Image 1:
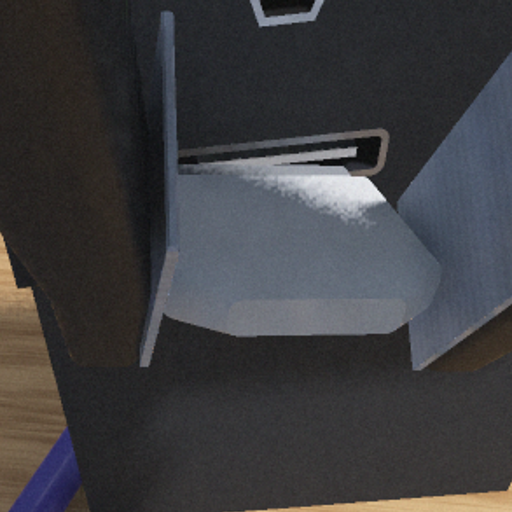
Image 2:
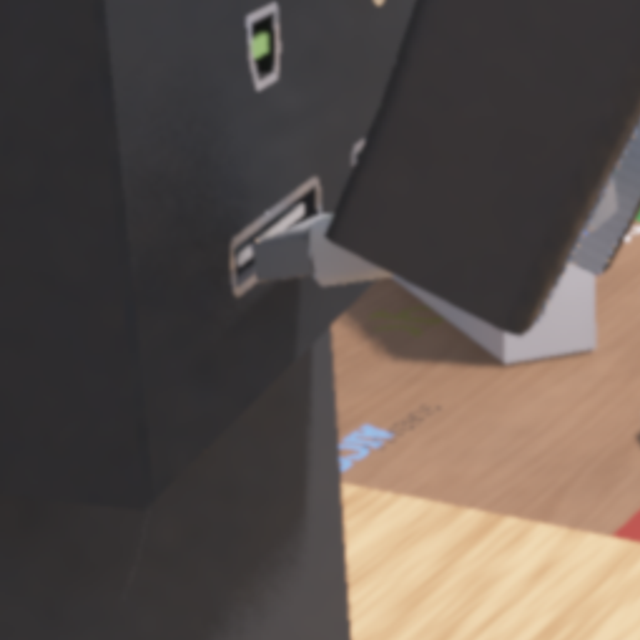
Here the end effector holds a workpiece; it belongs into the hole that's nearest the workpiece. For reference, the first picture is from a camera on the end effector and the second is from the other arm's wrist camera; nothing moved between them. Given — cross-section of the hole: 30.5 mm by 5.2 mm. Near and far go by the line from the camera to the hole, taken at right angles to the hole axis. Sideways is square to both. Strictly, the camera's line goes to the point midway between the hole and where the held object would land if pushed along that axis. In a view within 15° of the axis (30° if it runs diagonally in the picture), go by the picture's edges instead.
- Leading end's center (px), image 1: (244, 180)
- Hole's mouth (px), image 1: (277, 162)
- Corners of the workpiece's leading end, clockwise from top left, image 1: (145, 163), (345, 165), (337, 196), (143, 195)
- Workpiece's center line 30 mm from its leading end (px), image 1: (297, 281)
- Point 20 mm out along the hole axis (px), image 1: (299, 243)
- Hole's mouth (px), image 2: (278, 233)
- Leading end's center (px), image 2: (290, 247)
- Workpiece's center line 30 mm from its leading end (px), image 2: (533, 210)
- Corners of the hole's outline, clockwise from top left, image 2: (232, 248), (316, 183), (318, 221), (236, 289)
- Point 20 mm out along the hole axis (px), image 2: (431, 237)
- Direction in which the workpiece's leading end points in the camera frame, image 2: [-0.88, 0.12, 0.45]
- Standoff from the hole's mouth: 4 mm
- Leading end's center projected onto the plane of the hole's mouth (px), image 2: (263, 246)
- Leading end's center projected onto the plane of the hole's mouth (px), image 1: (241, 167)
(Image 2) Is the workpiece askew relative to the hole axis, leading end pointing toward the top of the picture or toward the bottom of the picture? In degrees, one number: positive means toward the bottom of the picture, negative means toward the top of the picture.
10
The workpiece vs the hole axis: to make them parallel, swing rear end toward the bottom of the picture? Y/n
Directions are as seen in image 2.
Yes
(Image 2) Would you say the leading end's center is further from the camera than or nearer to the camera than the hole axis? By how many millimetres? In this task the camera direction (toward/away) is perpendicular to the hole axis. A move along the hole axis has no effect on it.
Nearer, 5 mm
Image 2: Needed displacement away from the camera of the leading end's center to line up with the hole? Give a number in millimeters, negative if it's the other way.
5
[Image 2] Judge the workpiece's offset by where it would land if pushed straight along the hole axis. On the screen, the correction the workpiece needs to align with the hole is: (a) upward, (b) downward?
(a) upward
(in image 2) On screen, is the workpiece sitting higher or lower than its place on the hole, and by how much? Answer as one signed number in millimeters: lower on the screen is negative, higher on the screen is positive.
-2 mm
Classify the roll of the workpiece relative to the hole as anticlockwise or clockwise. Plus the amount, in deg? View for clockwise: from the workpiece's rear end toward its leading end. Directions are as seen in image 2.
Clockwise, 9°
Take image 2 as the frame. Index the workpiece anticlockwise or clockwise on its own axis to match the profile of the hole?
Anticlockwise
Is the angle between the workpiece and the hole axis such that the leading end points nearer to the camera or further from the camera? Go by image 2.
Nearer
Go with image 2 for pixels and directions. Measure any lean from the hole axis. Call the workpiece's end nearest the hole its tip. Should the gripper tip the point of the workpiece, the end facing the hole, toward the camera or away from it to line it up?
Away from it
